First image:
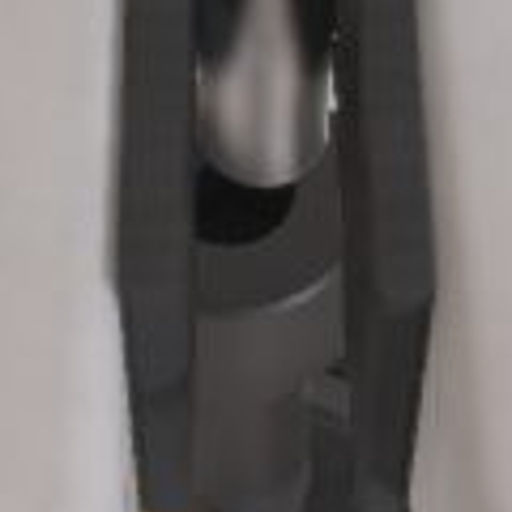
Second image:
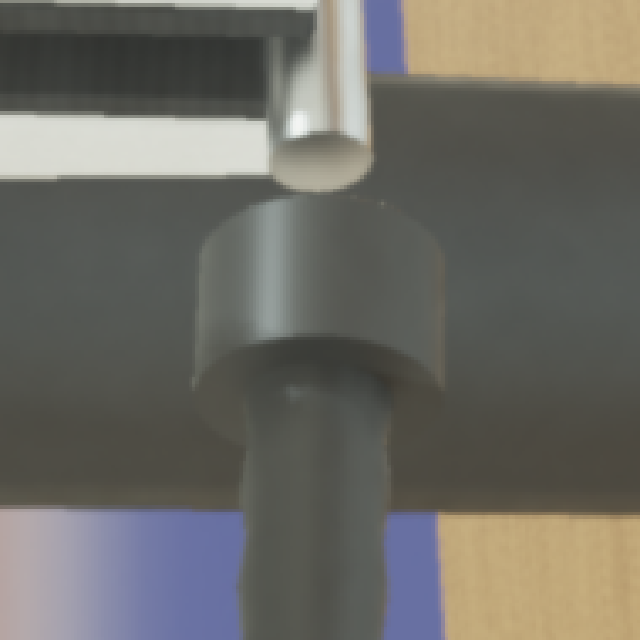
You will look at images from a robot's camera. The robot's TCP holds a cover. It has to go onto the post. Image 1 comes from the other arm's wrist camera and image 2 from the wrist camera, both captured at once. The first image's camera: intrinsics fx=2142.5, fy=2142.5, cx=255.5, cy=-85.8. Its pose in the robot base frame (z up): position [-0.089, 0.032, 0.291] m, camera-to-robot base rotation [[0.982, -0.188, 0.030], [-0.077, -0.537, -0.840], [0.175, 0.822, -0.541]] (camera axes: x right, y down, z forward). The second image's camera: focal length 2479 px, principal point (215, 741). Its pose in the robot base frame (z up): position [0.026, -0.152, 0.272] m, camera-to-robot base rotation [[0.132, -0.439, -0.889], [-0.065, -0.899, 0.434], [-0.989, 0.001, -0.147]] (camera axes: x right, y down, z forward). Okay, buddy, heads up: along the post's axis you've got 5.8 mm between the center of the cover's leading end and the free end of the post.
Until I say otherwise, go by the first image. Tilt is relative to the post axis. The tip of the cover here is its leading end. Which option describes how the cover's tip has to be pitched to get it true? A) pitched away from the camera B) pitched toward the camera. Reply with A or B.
B

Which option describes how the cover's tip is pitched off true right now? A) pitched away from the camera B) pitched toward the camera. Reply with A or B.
A

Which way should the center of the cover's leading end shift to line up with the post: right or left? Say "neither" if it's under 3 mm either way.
neither

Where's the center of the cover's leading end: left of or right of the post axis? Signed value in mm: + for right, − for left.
-1.7

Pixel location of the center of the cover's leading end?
(229, 188)

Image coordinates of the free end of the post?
(263, 129)

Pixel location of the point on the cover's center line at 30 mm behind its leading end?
(241, 448)

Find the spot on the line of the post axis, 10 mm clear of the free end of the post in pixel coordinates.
(263, 224)

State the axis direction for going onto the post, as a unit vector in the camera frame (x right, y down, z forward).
[0.00, -0.57, -0.82]

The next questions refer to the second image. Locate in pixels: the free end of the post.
(319, 161)

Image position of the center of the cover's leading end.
(321, 261)

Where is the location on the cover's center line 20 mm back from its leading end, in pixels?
(313, 569)

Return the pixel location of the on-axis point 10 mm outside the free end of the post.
(327, 309)

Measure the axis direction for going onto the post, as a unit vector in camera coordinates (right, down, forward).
[-0.03, -0.93, 0.36]

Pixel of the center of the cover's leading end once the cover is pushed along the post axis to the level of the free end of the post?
(317, 178)

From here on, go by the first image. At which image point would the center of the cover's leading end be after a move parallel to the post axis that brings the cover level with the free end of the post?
(228, 131)

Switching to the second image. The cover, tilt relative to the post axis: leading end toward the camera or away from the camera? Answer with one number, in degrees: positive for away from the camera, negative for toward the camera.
1

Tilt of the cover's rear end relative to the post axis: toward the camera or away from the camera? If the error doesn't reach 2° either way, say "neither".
neither
